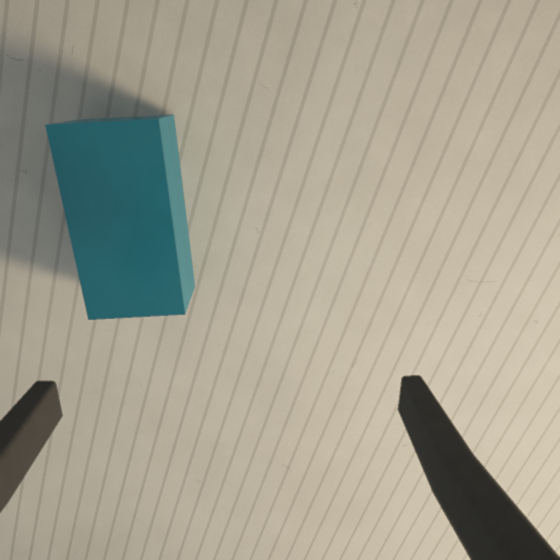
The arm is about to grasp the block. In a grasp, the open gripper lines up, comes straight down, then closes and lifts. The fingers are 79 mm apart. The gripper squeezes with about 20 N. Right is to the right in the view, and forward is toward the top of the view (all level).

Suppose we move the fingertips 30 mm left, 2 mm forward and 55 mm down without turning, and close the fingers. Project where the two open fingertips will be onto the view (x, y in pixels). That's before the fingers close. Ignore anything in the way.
(32, 295) and (268, 293)

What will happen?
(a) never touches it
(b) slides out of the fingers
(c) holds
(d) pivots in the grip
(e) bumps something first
c
